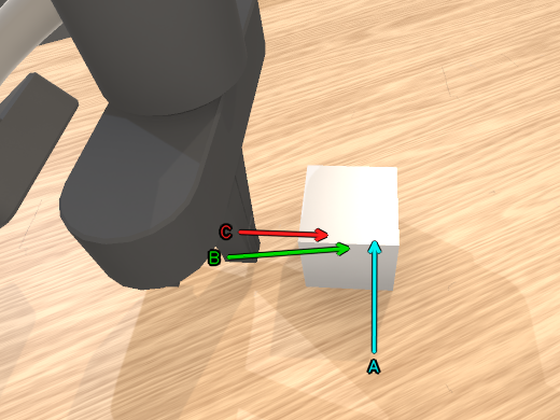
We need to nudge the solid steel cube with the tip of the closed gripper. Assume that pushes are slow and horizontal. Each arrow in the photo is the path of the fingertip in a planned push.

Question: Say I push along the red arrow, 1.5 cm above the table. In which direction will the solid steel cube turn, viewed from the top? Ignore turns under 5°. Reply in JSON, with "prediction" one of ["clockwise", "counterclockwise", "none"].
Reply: {"prediction": "none"}

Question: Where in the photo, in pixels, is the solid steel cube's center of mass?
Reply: [350, 228]

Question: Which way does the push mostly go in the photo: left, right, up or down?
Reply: right

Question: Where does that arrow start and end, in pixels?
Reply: From [240, 232] to [325, 235]
